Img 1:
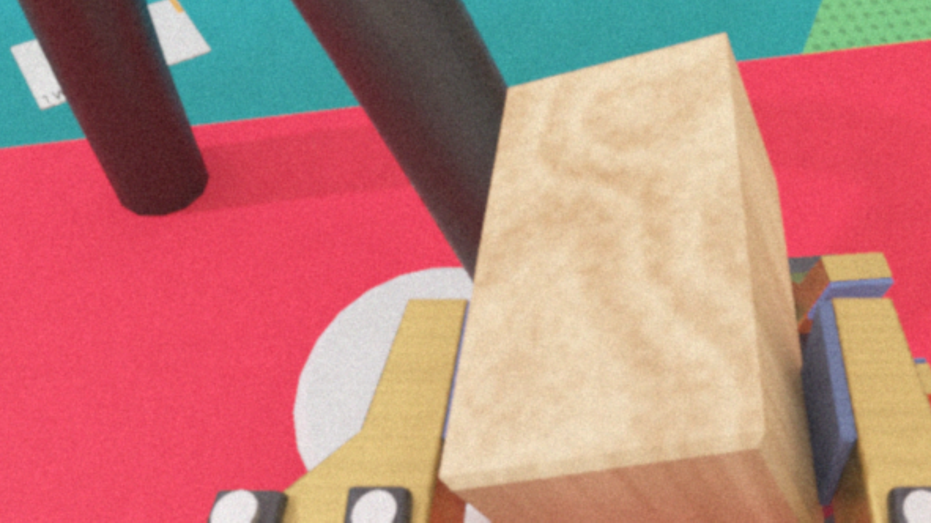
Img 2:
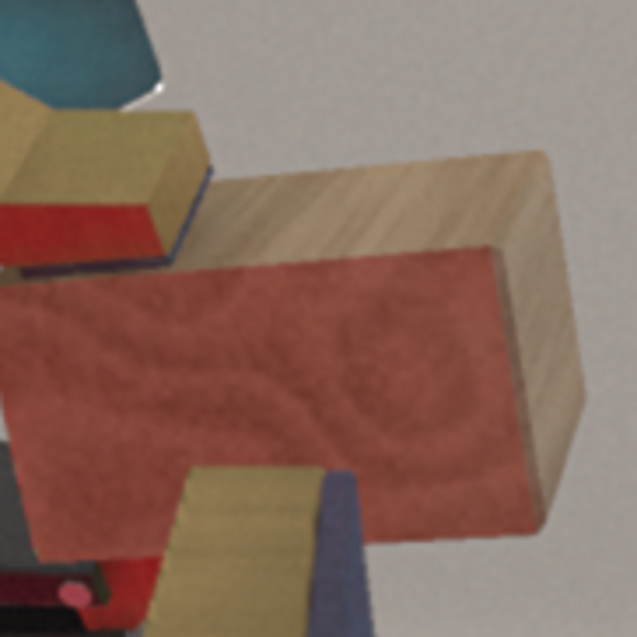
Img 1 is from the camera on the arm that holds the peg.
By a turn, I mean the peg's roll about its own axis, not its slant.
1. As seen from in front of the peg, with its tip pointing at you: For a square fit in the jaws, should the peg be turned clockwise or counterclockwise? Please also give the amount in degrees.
Counterclockwise, 18°
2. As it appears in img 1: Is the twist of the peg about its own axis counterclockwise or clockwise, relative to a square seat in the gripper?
Counterclockwise
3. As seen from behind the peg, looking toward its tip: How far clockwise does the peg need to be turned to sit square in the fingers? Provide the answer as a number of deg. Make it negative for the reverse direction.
+18
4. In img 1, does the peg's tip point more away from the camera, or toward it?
Away
